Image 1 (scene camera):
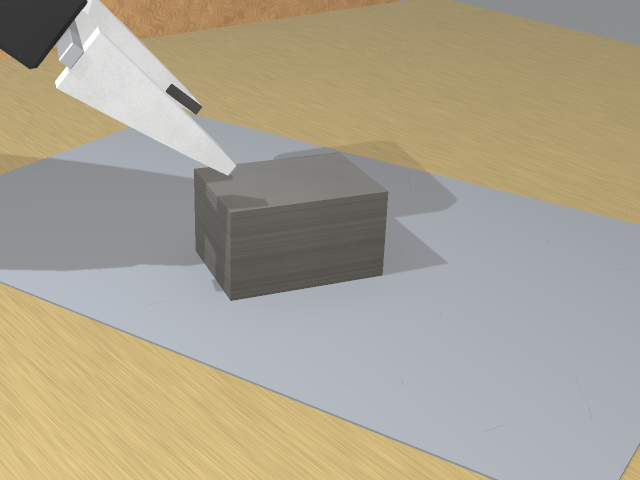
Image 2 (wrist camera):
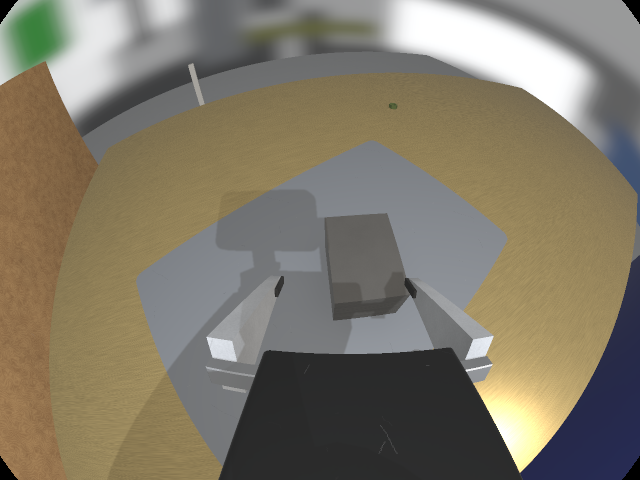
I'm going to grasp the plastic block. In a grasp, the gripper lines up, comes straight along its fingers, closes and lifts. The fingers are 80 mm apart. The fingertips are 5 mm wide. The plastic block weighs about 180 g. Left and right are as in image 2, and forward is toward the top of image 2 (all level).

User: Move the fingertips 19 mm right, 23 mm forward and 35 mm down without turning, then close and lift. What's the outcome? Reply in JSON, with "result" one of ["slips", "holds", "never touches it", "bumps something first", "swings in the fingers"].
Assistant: {"result": "holds"}

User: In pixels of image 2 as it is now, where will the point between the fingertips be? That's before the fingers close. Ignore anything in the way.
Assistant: (364, 273)

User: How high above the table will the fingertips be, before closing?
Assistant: 28 mm
